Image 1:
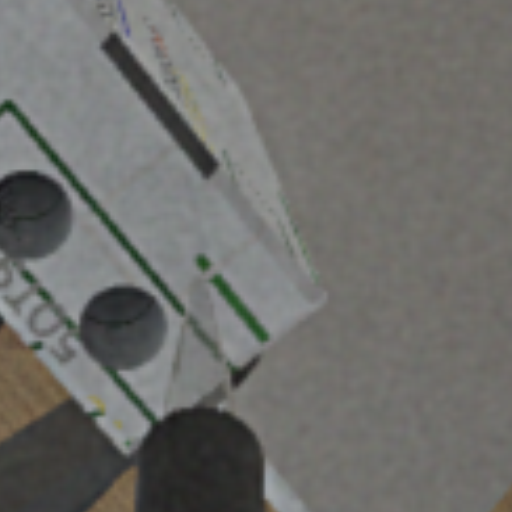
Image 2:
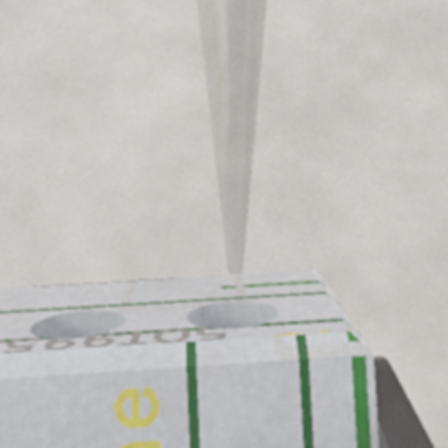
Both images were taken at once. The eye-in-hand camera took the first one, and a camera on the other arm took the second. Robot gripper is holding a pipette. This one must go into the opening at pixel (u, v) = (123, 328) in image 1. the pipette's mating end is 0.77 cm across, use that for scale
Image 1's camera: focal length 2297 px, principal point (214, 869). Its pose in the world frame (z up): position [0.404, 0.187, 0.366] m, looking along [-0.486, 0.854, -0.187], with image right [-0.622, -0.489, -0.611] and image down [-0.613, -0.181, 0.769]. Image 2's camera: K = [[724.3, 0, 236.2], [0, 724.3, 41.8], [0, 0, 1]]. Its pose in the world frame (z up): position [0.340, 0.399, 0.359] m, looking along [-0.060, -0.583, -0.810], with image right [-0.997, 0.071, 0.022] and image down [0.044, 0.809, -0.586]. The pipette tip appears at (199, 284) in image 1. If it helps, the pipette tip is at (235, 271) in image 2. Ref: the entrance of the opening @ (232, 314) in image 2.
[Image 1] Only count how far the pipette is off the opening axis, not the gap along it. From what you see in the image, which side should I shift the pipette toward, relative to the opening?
The left
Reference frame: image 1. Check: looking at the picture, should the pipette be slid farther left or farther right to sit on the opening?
Farther left
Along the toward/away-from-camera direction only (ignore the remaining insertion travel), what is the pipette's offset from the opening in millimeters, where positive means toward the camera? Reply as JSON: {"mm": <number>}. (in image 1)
{"mm": 3}
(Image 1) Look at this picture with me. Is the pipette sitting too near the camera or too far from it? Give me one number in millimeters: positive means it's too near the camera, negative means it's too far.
+3 mm
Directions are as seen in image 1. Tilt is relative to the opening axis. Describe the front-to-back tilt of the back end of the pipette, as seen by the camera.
Leaning away from the camera
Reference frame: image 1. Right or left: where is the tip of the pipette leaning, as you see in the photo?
right
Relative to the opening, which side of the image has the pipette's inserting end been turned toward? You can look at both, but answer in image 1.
Right
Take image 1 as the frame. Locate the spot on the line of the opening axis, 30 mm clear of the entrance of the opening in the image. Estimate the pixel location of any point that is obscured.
(148, 458)
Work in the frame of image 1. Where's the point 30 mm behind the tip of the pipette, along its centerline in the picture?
(199, 449)
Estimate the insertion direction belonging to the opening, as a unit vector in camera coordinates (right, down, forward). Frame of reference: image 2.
[0.05, 1.00, -0.08]
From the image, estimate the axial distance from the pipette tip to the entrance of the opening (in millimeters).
2 mm
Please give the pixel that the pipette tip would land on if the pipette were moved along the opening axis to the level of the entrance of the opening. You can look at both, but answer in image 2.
(236, 289)
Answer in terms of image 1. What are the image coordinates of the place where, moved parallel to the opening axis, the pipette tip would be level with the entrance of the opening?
(197, 277)
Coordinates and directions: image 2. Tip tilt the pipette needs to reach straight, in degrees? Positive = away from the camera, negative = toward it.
-8°
